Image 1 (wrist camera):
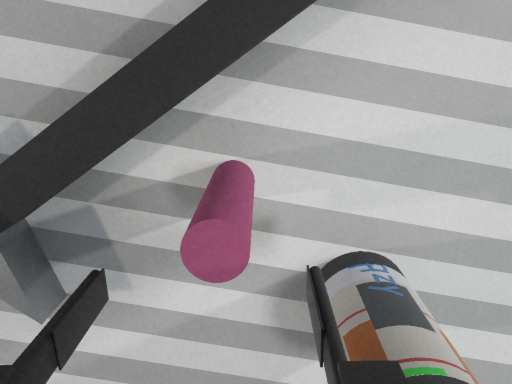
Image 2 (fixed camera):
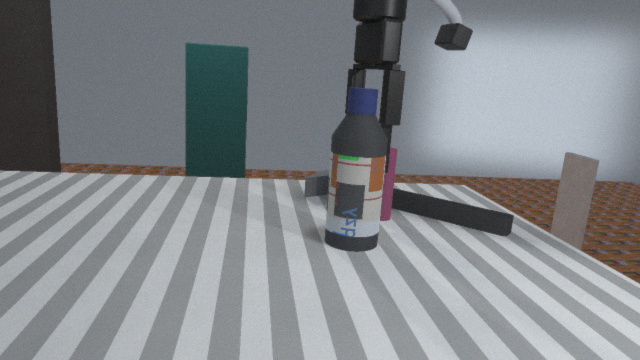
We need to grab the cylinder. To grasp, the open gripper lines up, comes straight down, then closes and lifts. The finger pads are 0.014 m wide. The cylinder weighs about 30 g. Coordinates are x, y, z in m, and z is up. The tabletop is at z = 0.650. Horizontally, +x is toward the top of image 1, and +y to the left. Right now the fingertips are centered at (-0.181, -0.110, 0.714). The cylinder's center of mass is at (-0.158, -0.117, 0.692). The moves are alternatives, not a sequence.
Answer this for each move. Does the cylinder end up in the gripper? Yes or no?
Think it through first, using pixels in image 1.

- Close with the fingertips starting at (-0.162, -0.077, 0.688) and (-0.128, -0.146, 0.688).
Open fingertips: (136, 212) and (298, 133)
Their height above the table: 0.038 m
Way in: clear.
The fingers overlap it by 0.047 m from their tips.
They meet a corner or a slope.
That's too steep for friction to hold.
Answer: No

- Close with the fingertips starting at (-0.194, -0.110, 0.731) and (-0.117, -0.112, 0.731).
Open fingertips: (200, 338) and (196, 119)
Their height above the table: 0.081 m
Way in: clear.
The fingers overlap it by 0.004 m from their tips.
Width at the pads: 0.021 m
Once gripped, the pads press on it head-on.
Weight: about 30 g
Center of mass: (226, 207), 0.005 m horizontally from the middle of where it's gripped
The pads can hold that.
Answer: Yes

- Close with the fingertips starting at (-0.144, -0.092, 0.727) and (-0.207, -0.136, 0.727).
Open fingertips: (140, 201) and (273, 363)
Their height above the table: 0.077 m
Way in: clear.
The fingers overlap it by 0.008 m from their tips.
They only catch its edge, so the first finger pushes it aside.
Answer: No

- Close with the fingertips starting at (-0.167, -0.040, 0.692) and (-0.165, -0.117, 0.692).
Open fingertips: (49, 225) and (228, 222)
Their height above the table: 0.042 m
Way in: a finger hits the cylinder at (220, 282).
Answer: No

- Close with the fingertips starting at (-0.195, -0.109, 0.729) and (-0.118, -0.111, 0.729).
Open fingertips: (197, 338) and (193, 121)
Their height above the table: 0.079 m
Way in: clear.
The fingers overlap it by 0.005 m from their tips.
Width at the pads: 0.021 m
Once gripped, the pads press on it about 5° from head-on.
Weight: about 30 g
Center of mass: (226, 207), 0.006 m horizontally from the middle of where it's gripped
The pads can hold that.
Answer: Yes

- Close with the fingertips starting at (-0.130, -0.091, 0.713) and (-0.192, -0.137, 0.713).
Open fingertips: (147, 151) and (276, 306)
Their height above the table: 0.063 m
Way in: clear.
The fingers overlap it by 0.022 m from their tips.
Width at the pads: 0.021 m
Once gripped, the pads press on it head-on.
Weight: about 30 g
Center of mass: (226, 207), 0.004 m horizontally from the middle of where it's gripped
The pads can hold that.
Answer: Yes
